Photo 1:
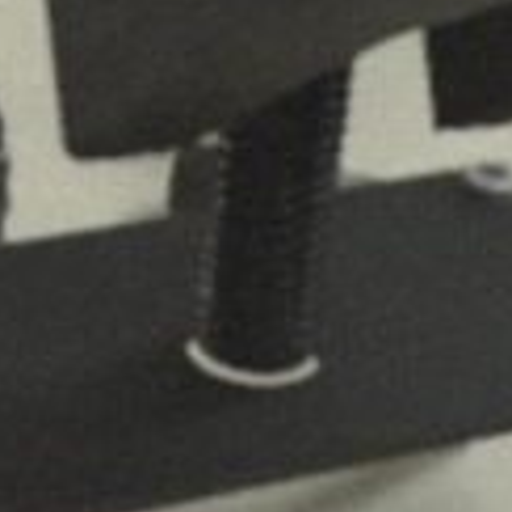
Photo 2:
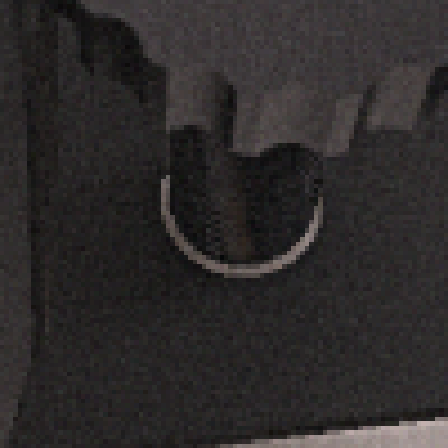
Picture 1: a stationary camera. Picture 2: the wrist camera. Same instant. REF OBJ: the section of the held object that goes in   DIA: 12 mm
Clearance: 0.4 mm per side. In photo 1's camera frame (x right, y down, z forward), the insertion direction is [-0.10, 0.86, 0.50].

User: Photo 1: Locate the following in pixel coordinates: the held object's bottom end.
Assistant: [254, 346]

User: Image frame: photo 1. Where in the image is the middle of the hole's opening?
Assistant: [253, 347]

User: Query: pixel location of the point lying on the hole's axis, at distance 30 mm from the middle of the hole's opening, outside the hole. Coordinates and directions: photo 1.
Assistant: [290, 59]

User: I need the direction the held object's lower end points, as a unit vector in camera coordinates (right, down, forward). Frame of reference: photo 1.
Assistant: [-0.10, 0.86, 0.50]

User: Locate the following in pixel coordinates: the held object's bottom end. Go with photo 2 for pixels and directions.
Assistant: [241, 198]

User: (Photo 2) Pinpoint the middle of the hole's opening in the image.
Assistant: [241, 197]

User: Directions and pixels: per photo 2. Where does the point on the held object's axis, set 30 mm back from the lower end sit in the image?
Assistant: [265, 39]

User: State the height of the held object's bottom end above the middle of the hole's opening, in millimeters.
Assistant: 0.2 mm

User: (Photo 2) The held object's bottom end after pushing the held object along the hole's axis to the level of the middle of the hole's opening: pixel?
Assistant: [241, 199]

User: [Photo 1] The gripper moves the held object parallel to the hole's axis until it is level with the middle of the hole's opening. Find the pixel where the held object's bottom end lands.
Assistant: [254, 347]

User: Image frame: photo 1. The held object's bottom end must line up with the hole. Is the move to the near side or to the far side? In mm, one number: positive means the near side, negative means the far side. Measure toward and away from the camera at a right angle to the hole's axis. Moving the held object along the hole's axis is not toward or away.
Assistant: -0.1
